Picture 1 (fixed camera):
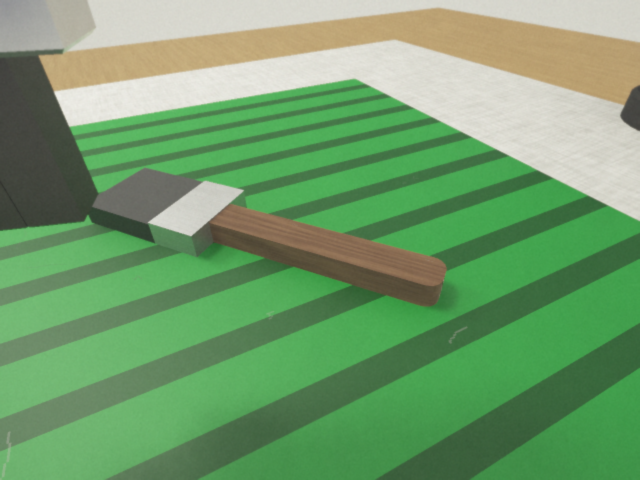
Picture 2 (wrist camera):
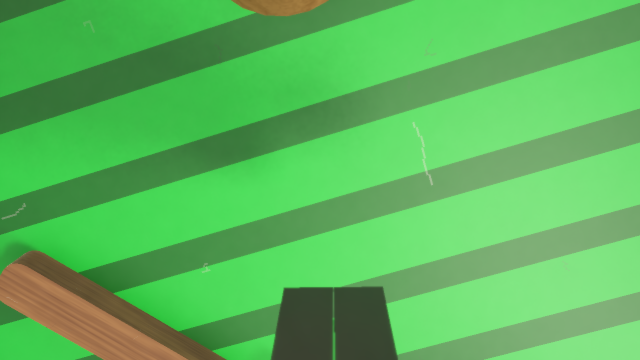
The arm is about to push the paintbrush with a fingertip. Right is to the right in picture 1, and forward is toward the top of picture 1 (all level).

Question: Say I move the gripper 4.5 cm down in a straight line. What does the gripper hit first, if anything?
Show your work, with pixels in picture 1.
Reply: Path of the gripper's tip: (39, 214) to (109, 336)
Height above the table: 7.1 cm to 2.6 cm
Nothing is in the way.
Answer: Nothing
